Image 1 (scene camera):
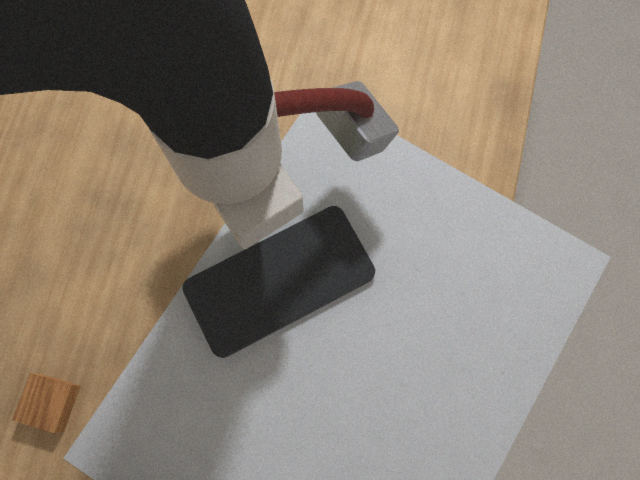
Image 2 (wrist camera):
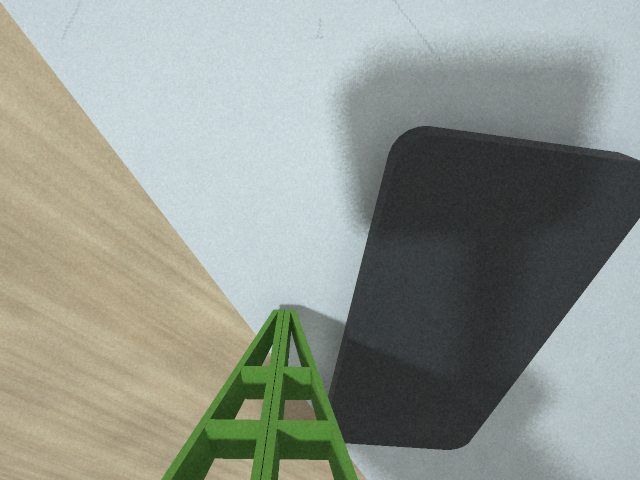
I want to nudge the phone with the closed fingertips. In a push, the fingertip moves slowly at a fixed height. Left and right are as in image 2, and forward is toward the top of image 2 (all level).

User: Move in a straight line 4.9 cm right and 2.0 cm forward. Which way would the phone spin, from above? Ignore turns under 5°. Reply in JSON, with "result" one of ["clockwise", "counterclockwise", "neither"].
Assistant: {"result": "clockwise"}
